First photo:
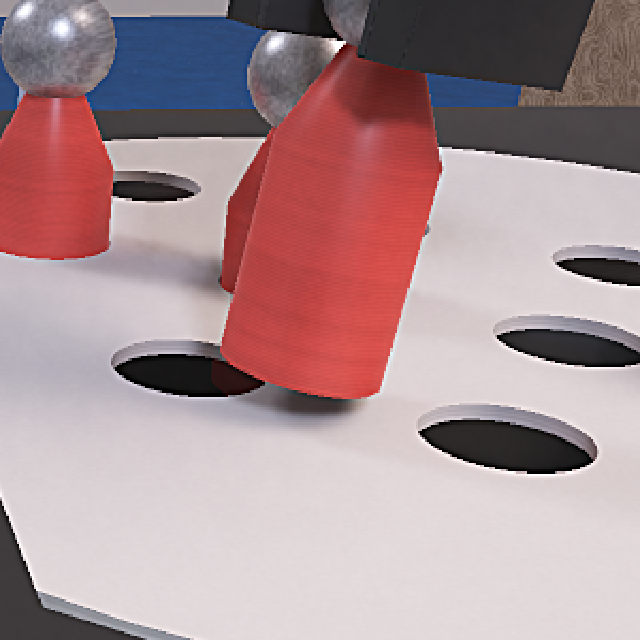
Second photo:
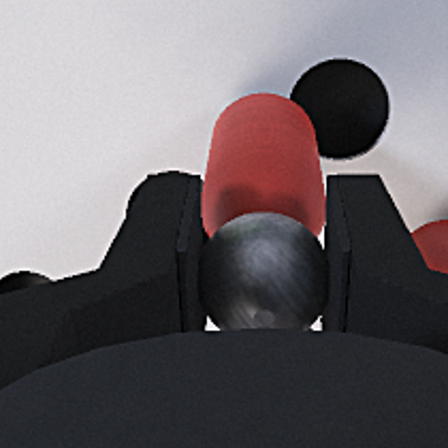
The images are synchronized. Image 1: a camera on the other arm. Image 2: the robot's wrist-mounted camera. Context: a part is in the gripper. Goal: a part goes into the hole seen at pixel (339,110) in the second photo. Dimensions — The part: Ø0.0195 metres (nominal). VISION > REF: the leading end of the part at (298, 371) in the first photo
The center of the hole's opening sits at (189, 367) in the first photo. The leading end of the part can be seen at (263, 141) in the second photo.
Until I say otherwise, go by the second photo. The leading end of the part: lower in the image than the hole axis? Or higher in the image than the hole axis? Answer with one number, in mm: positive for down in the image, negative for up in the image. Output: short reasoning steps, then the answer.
Leading end at (263, 141), hole at (339, 110)
Gap along the axis ≈ 4.2 mm
Pushed straight in, it lands at (263, 137)
Its miss has a component of 26.7 px down in the image
Scale that way ≈ 5.1 px/mm
Offset = 26.7 / 5.1 = 5.2 mm
So: 5.2
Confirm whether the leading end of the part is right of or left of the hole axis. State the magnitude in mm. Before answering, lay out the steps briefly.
Leading end at (263, 141), hole at (339, 110)
Gap along the axis ≈ 4.2 mm
Pushed straight in, it lands at (263, 137)
Its miss has a component of 76.1 px left
Scale that way ≈ 5.18 px/mm
Offset = 76.1 / 5.18 = 14.7 mm
So: 14.7 mm left
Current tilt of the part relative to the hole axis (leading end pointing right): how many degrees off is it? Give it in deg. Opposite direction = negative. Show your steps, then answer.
Leading end at (263, 141)
50 mm back along its center line: (263, 290)
If it were straight, that would be at (264, 225)
The difference has a component of 0.8 px left
At about 8.08 px/mm, that's 0.8 / 8.08 = 0.1 mm
Its tail end leans asin(0.1 / 50) = 0° that way
So: 0
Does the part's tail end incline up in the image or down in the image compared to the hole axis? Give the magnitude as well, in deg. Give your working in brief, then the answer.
Leading end at (263, 141)
50 mm back along its center line: (263, 290)
If it were straight, that would be at (264, 225)
The difference has a component of 67.0 px down in the image
At about 7.51 px/mm, that's 67.0 / 7.51 = 8.9 mm
Its tail end leans asin(8.9 / 50) = 10° that way, so its leading end points up in the image
So: 10° down
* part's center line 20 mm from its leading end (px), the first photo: (340, 213)
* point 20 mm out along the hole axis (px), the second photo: (352, 130)
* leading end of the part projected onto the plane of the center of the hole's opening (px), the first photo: (294, 402)
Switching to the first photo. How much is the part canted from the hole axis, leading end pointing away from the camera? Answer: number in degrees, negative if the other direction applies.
-6
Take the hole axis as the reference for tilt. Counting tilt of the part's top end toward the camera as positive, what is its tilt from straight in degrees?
-6°
